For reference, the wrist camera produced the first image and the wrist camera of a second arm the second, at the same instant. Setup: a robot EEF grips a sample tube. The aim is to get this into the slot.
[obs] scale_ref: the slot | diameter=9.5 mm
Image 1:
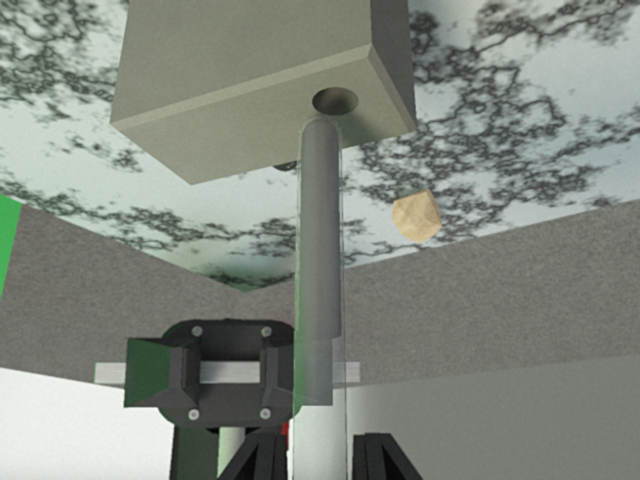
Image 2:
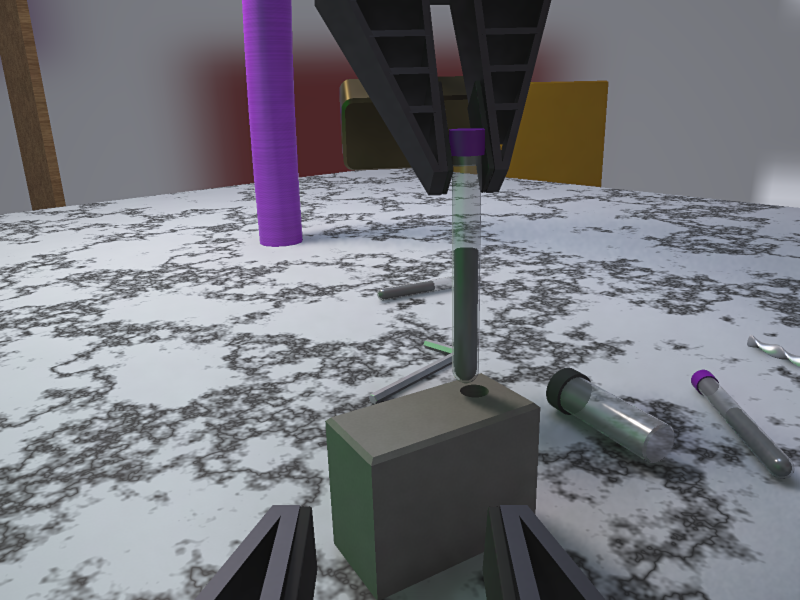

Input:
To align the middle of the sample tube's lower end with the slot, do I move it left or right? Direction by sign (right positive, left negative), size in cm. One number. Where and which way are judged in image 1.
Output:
0.3

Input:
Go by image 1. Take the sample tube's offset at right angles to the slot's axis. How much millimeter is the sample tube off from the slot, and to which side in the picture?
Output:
3 mm to the left

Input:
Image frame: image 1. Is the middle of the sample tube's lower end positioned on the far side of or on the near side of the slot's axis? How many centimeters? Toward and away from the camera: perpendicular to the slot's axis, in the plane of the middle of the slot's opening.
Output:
0.0 cm

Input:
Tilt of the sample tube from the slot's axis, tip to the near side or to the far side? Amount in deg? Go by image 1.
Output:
0 deg

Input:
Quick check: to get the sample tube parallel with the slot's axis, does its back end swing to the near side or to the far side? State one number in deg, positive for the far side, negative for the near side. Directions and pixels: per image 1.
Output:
0
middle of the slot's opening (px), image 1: [335, 101]
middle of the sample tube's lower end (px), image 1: [320, 118]
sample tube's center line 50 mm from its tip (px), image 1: [320, 368]
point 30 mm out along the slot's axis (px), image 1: [336, 237]
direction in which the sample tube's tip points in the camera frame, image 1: [0.00, -0.92, 0.40]
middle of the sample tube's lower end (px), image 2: [465, 381]
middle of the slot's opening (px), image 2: [474, 390]
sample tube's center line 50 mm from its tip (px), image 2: [466, 231]
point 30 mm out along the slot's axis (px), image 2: [475, 304]
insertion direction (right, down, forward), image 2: [0.03, 0.95, 0.31]
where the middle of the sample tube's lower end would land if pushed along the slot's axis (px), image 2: [465, 392]
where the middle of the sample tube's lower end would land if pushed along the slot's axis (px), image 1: [320, 103]

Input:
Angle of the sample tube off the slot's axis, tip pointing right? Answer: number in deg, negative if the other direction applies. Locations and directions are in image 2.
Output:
0
